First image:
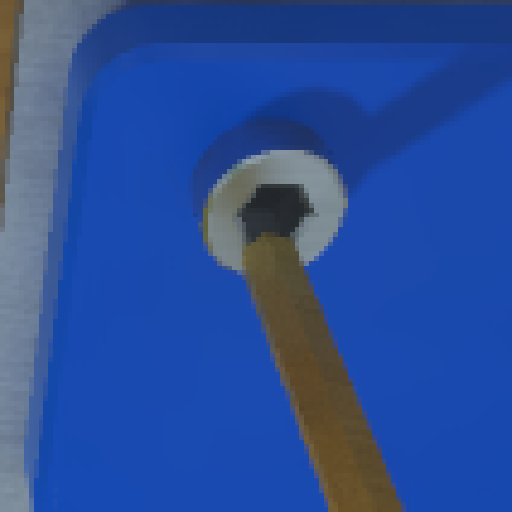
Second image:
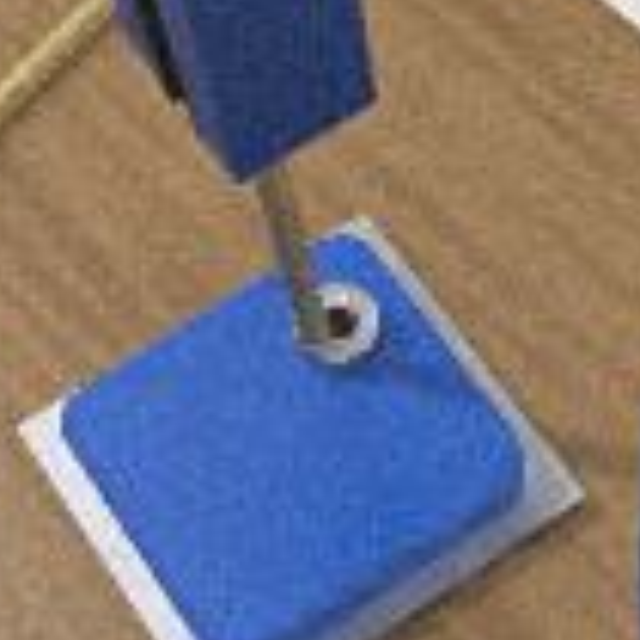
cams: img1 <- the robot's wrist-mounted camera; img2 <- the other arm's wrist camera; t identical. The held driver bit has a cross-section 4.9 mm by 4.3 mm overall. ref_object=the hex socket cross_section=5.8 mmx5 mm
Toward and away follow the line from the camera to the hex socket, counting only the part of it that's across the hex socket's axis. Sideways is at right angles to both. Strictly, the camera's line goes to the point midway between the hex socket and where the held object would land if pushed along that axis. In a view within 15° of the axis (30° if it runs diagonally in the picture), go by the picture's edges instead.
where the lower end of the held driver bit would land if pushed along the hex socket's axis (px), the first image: [267, 255]
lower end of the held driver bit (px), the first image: [267, 256]
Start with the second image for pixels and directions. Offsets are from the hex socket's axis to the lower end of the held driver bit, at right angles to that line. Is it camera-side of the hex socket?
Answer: Yes.
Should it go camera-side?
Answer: No.
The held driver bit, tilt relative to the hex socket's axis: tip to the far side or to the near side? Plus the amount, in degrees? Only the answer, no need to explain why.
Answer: 0°
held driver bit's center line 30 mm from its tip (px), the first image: [346, 460]
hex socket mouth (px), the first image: [274, 217]
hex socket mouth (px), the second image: [335, 319]
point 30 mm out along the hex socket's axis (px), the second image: [306, 202]
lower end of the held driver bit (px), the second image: [314, 332]
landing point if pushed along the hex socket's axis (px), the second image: [314, 333]
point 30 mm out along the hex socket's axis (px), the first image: [356, 419]
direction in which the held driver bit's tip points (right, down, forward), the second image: [0.05, 0.38, 0.92]
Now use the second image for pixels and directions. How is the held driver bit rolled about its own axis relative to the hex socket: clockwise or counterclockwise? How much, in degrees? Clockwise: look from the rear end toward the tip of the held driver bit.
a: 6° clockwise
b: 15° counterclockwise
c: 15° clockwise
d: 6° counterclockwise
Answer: c
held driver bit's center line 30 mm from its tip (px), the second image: [282, 215]
